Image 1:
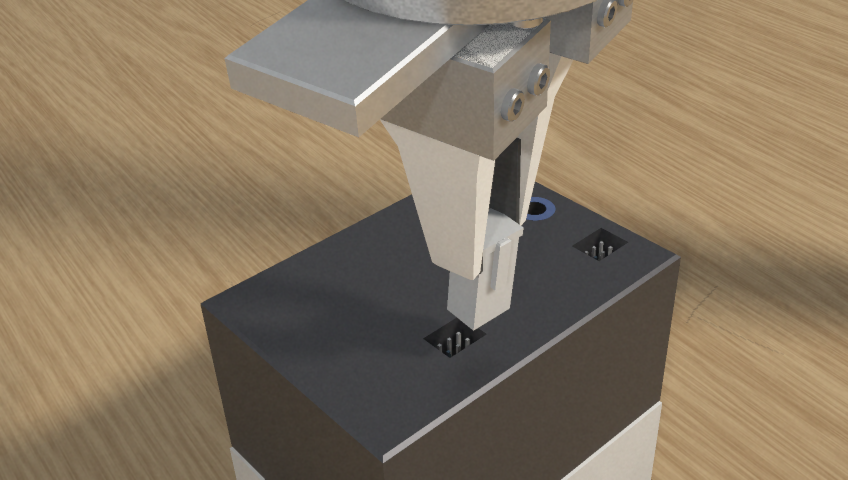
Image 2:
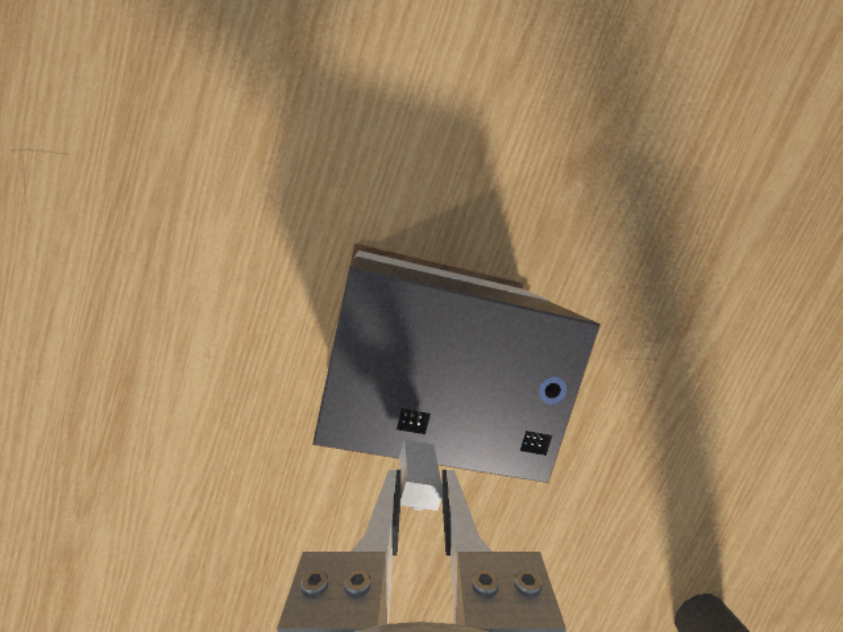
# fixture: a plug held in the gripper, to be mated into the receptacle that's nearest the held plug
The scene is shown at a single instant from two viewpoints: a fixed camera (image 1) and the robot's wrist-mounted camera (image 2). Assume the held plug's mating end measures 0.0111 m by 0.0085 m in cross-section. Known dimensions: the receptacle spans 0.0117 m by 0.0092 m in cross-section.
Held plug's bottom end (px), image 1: (478, 309)
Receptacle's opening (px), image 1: (454, 336)
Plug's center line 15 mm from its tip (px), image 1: (483, 258)
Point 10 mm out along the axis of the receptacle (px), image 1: (454, 302)
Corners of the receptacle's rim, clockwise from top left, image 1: (422, 338), (459, 315), (487, 334), (449, 358)
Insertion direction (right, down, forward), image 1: [0.04, 0.81, 0.59]
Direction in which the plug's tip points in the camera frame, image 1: [-0.04, 0.77, 0.64]
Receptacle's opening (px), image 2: (413, 421)
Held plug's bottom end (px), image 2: (416, 451)
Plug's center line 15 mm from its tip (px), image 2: (419, 478)
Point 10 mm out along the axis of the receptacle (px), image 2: (415, 434)
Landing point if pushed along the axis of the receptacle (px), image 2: (413, 436)
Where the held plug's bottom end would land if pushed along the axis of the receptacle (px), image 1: (478, 346)

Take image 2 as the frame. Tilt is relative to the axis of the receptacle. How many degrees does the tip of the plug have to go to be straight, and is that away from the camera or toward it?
6°, away from the camera

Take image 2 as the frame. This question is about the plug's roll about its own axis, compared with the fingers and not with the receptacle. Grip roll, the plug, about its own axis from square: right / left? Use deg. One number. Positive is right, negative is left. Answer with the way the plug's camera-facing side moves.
15

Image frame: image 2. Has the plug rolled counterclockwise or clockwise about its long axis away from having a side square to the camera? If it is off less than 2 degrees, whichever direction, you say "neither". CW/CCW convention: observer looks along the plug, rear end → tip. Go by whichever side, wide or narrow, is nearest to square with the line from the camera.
Clockwise

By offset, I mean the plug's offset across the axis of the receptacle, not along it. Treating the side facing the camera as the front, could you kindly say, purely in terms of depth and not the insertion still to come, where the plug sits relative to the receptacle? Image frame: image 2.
Behind it

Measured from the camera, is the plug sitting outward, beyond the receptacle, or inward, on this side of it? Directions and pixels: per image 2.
Outward
